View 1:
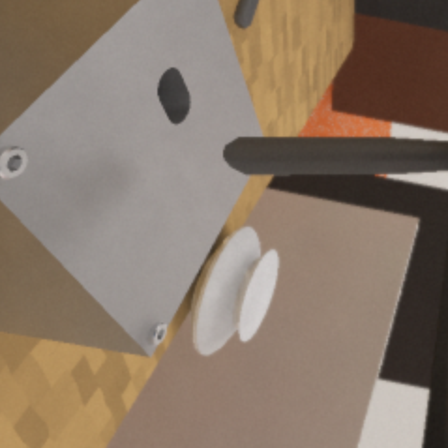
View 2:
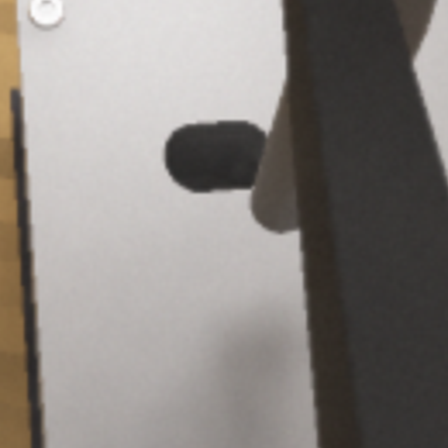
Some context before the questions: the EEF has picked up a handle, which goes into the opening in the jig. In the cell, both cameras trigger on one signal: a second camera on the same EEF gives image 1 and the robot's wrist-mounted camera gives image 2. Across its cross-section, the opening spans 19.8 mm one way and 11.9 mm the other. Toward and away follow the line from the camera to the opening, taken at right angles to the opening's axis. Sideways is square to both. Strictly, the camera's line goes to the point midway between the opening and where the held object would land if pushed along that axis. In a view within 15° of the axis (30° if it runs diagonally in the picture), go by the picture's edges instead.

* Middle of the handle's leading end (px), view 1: [229, 156]
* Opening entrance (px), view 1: [175, 96]
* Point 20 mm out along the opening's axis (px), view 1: [237, 105]
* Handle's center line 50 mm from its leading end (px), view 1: [401, 156]
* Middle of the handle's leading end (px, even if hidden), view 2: [296, 210]
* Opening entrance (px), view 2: [219, 155]
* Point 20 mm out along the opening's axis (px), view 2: [237, 117]
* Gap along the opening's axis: 23.3 mm
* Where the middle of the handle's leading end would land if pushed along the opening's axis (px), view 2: [267, 246]
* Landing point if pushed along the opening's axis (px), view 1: [152, 145]
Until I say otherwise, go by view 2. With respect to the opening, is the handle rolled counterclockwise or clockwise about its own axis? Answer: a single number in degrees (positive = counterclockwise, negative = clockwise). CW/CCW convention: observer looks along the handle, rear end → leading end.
15
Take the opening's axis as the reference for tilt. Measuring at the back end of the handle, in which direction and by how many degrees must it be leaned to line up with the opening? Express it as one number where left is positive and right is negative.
-7°
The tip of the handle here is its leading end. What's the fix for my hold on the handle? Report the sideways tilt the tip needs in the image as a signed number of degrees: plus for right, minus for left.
-7°
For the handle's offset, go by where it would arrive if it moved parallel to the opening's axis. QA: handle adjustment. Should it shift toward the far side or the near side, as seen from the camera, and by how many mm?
Far side, 7.9 mm
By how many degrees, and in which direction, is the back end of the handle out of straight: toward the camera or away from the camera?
8°, away from the camera
